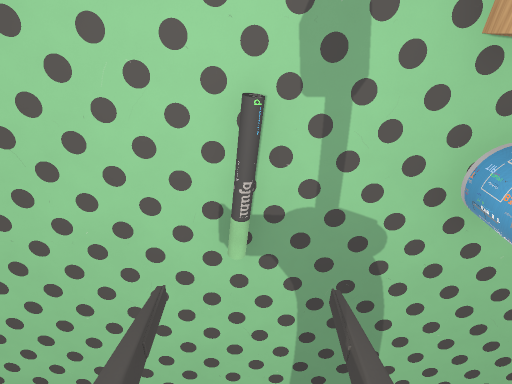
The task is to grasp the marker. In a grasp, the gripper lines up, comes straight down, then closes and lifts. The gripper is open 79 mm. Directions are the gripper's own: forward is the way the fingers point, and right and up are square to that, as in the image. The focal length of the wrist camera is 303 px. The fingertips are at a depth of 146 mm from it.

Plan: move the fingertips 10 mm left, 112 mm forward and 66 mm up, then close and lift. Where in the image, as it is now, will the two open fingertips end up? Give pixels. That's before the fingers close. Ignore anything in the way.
(183, 102) and (295, 105)

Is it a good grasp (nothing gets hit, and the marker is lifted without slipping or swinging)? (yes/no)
yes
